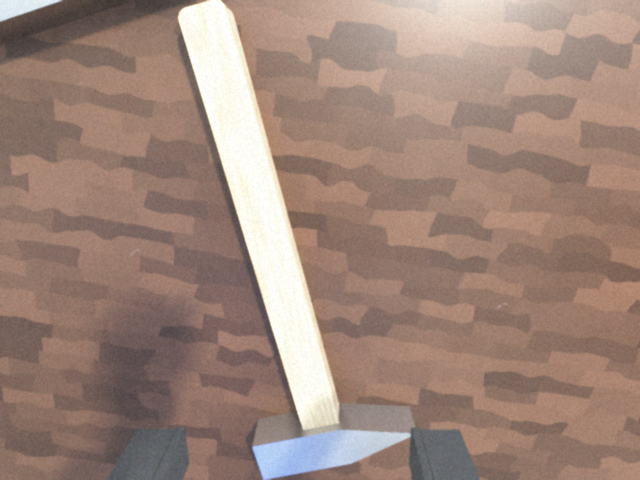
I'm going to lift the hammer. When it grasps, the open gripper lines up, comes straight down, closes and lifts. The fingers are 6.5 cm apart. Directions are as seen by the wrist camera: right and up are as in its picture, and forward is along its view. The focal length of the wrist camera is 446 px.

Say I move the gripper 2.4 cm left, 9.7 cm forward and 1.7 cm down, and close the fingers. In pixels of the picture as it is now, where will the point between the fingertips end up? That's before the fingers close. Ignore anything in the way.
[260, 390]

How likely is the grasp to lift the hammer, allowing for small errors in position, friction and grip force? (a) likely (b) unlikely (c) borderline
b
